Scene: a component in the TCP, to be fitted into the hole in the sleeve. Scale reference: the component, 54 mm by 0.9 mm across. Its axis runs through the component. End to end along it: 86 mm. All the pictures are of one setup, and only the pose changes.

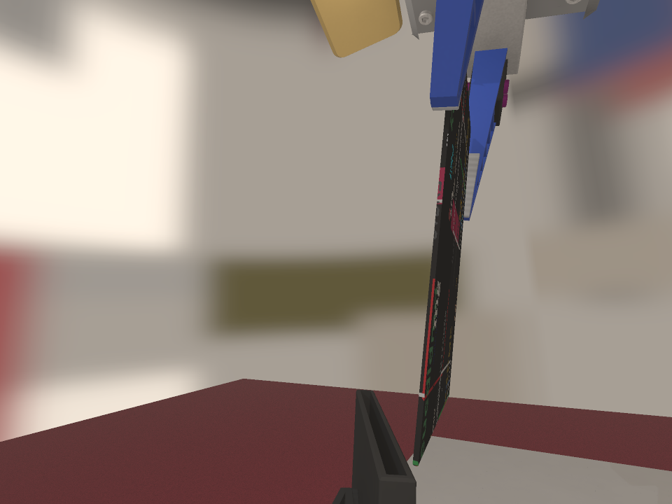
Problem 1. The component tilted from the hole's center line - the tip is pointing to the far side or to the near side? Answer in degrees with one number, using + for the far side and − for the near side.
2
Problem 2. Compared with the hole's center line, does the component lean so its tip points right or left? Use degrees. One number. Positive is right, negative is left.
-4
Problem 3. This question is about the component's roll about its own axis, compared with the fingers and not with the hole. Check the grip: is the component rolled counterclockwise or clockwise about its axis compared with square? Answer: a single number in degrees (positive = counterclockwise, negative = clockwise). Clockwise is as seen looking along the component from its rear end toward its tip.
0
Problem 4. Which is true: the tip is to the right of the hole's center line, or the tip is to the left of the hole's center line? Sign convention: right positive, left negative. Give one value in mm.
13.9
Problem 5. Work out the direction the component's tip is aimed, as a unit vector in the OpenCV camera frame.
[-0.13, 0.98, -0.13]

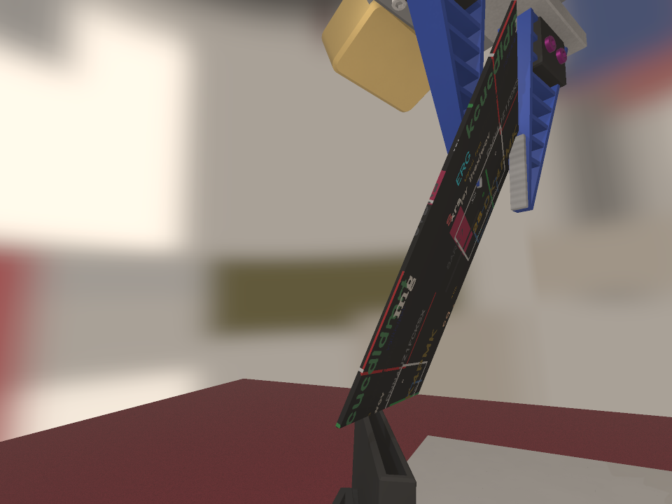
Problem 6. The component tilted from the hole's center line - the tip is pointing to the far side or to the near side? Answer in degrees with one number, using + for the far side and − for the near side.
4
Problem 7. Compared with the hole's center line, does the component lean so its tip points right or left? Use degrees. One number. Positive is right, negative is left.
-20
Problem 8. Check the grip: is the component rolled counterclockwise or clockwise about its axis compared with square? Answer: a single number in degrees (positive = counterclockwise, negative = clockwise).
24
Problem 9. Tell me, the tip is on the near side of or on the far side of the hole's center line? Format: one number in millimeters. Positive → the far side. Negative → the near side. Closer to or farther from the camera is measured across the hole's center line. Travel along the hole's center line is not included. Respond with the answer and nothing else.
3.8
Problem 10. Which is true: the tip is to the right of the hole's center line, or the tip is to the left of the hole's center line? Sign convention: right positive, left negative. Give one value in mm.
2.8
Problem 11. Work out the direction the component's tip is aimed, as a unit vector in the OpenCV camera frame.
[-0.39, 0.92, -0.05]

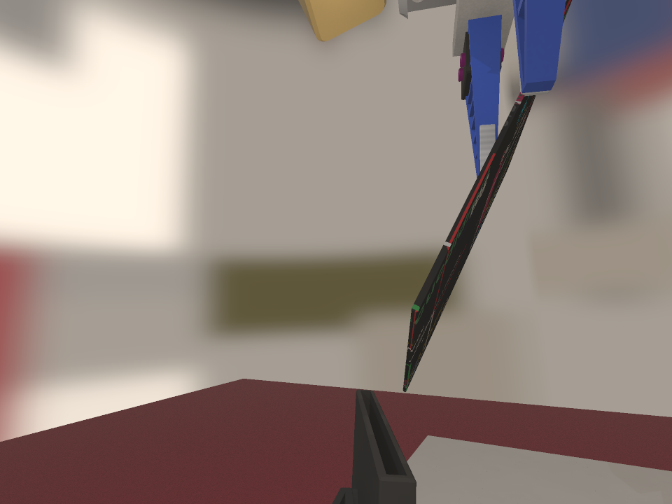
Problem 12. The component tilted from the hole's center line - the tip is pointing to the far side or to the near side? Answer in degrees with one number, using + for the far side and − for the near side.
-21
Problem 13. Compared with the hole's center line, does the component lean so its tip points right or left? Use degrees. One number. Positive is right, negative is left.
-24
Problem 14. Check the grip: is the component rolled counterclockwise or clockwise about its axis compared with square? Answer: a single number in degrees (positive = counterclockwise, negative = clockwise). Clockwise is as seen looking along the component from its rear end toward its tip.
-5
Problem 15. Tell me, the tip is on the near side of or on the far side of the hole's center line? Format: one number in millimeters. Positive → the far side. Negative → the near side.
-16.8
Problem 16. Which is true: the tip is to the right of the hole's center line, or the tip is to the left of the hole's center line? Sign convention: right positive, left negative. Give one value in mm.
6.3
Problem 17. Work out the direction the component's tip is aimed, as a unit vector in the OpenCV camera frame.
[-0.51, 0.77, -0.40]

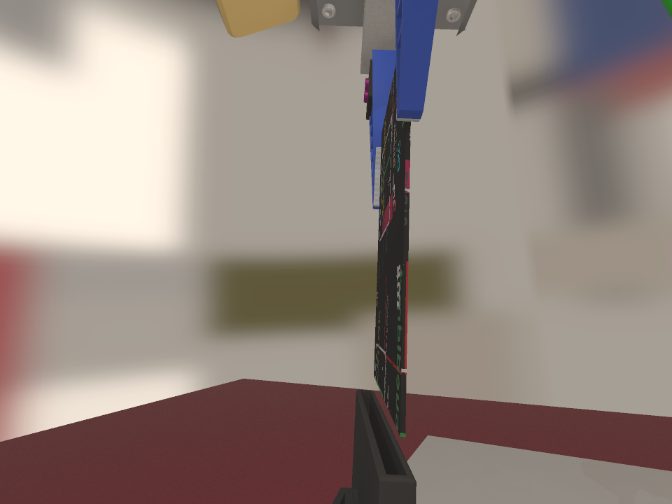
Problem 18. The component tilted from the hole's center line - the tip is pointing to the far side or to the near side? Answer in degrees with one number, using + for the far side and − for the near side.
0
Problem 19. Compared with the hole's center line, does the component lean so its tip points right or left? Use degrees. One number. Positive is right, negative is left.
0
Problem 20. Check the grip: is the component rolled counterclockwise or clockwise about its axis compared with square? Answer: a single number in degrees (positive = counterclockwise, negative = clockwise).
0
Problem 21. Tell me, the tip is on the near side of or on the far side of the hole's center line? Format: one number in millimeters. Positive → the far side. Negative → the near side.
4.3
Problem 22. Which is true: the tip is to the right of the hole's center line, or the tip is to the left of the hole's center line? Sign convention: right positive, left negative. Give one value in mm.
2.0
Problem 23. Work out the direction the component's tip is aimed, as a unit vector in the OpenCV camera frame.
[-0.05, 0.98, -0.17]

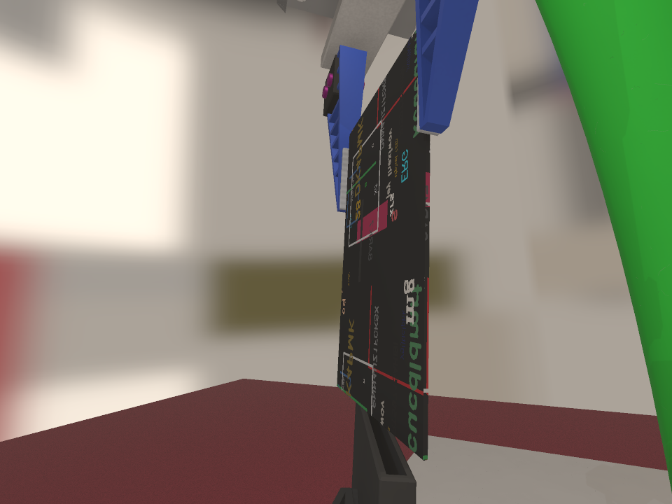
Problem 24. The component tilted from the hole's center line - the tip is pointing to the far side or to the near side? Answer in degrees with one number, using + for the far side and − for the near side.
0
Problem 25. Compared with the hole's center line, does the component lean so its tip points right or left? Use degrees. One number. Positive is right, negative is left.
0
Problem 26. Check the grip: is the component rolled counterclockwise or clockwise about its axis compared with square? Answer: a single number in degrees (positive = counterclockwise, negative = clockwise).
0
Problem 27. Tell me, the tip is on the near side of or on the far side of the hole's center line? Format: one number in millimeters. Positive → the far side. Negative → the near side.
1.7
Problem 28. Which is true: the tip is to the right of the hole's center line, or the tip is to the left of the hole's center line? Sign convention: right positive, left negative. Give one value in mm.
-1.8
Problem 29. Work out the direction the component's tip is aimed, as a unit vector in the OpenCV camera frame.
[-0.05, 0.98, -0.17]

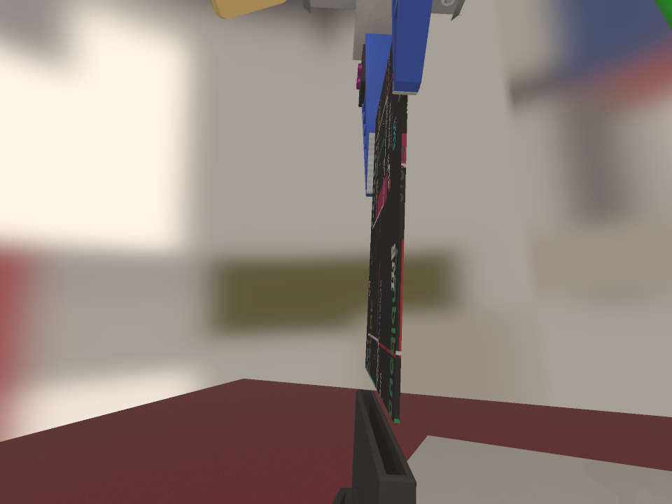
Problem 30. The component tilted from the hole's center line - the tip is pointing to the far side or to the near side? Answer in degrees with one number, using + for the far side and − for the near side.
0
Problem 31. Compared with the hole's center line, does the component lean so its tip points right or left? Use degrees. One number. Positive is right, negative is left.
0
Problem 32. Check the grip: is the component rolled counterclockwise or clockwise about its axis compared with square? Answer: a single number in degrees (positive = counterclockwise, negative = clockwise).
0
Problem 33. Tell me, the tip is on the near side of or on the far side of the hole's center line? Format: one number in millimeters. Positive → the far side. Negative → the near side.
0.0
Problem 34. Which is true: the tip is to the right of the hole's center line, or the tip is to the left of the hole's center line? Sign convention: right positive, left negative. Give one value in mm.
0.0
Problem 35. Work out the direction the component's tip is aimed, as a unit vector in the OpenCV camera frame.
[-0.06, 0.98, -0.17]

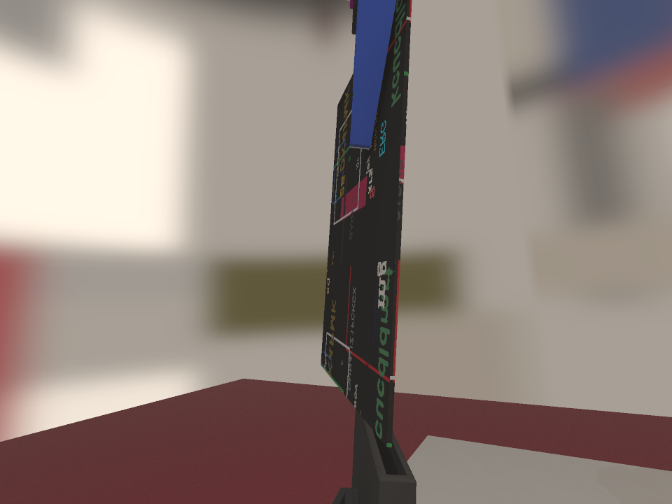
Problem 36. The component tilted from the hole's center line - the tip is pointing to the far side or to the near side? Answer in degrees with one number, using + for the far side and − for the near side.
4
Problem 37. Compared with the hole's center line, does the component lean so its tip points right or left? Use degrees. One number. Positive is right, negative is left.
-1
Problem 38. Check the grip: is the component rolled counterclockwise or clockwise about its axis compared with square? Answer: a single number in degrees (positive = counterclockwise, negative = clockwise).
14
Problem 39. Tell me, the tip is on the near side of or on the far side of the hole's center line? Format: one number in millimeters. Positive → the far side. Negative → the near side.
-0.7
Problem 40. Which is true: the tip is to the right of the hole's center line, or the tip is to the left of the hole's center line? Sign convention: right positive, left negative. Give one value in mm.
-7.5
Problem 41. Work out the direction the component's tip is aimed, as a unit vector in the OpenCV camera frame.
[-0.06, 0.99, -0.09]

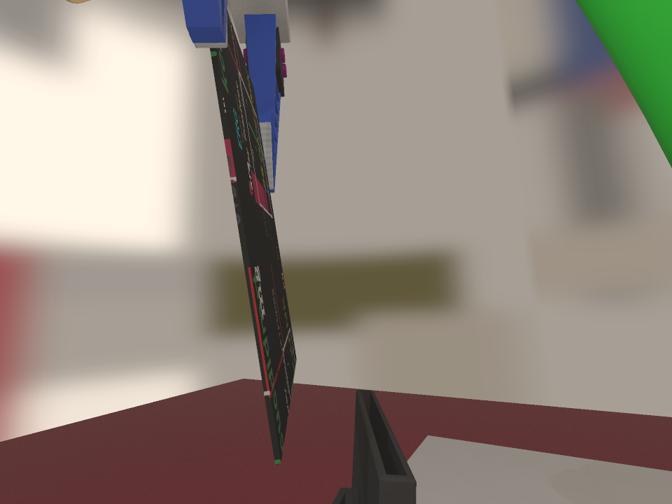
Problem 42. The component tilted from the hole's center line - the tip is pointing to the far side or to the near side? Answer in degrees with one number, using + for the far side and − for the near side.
9
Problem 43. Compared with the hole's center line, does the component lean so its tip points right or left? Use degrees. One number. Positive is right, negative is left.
12
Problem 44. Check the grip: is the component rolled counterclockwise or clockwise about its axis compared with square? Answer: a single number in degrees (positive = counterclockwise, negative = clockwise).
-1
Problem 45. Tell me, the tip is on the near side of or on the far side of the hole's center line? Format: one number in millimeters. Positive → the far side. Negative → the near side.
-2.4
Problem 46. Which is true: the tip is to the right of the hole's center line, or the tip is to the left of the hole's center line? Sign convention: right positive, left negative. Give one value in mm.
-20.2
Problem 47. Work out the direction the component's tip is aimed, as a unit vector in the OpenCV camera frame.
[0.16, 0.99, -0.01]
